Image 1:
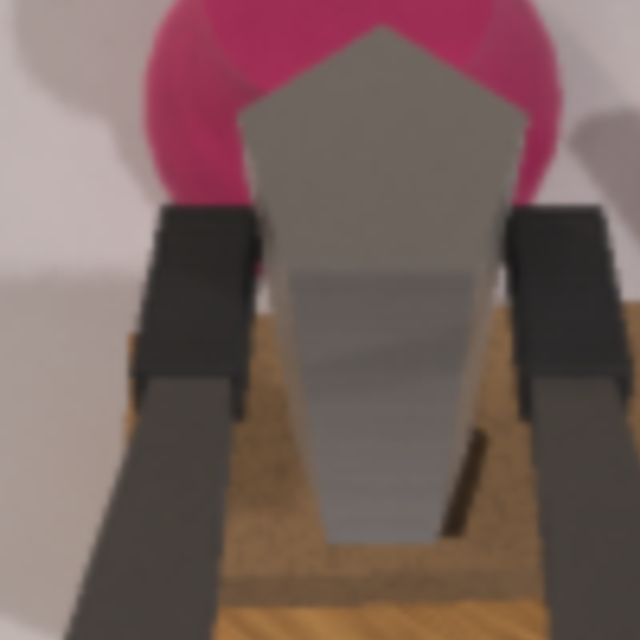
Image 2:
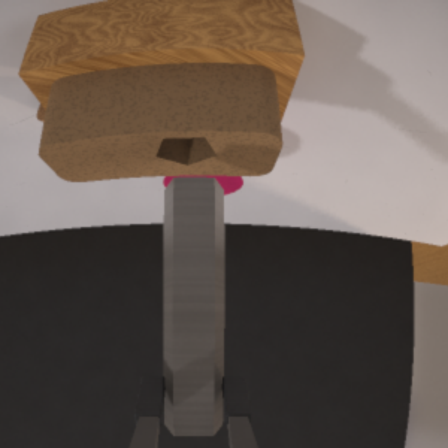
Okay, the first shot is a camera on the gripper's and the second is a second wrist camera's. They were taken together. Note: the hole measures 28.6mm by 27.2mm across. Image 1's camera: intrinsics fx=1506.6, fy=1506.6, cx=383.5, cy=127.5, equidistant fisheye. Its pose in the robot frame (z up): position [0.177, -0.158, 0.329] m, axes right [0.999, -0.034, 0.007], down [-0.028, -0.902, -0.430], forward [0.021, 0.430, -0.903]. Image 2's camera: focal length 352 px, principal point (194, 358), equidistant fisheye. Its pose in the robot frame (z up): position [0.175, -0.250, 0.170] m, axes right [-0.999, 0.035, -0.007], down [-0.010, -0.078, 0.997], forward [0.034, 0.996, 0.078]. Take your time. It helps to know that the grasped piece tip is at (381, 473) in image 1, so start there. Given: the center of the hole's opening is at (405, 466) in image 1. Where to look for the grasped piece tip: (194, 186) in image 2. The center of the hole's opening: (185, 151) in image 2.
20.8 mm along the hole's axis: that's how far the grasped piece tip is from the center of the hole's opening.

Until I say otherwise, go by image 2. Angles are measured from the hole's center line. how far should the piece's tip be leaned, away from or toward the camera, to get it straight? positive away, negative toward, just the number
+3°
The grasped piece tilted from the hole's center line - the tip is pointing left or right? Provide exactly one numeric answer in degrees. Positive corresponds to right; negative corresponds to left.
0
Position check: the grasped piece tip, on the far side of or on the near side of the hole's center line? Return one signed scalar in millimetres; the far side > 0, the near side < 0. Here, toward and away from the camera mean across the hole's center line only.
-6
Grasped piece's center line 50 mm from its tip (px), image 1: (382, 360)
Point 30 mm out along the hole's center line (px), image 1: (409, 421)
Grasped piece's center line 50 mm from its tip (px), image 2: (193, 303)
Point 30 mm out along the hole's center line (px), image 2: (184, 210)
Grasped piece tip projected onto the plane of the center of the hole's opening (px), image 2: (194, 145)
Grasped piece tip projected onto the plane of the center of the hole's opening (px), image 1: (381, 500)
